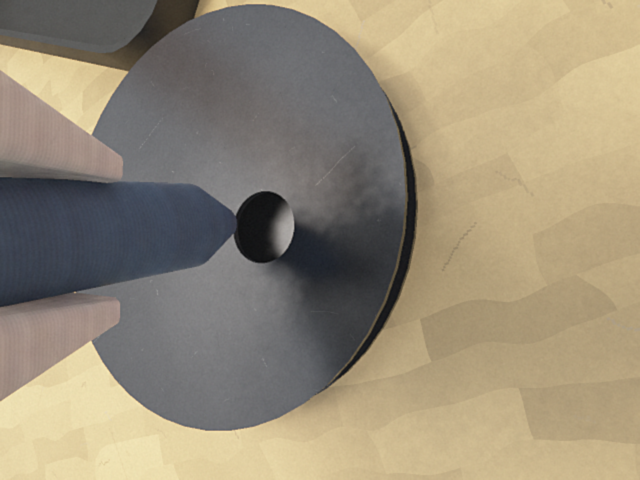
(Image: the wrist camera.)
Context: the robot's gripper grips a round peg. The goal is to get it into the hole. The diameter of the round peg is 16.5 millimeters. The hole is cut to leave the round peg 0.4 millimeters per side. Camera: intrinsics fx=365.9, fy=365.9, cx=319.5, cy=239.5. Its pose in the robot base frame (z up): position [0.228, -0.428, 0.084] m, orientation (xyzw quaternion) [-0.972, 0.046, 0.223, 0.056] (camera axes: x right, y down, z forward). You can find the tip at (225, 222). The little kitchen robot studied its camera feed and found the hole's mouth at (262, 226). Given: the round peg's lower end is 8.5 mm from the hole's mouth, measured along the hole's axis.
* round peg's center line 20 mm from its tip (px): (141, 229)
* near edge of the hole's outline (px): (293, 233)
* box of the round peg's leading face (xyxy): [215, 207, 236, 237]
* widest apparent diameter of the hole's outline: 73 px
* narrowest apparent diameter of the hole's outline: 60 px
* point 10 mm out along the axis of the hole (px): (234, 221)
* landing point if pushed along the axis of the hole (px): (249, 227)
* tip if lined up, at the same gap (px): (239, 222)

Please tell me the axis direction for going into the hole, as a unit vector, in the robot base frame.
[0.00, 0.00, -1.00]

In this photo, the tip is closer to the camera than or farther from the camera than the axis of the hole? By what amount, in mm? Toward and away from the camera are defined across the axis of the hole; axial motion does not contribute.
3.7 mm farther

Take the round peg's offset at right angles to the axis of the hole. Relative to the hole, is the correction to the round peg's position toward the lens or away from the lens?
Toward the lens

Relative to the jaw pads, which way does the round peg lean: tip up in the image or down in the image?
up

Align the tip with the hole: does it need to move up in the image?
yes

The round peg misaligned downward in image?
Yes

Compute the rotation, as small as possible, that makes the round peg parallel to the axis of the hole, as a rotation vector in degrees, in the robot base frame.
[-10, 6, 0]

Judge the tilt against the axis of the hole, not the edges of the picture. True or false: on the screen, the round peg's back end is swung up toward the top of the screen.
False

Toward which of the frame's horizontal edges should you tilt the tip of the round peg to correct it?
Toward the bottom edge

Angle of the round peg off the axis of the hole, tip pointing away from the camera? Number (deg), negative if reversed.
-3

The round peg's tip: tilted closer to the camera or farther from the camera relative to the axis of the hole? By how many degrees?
3° closer
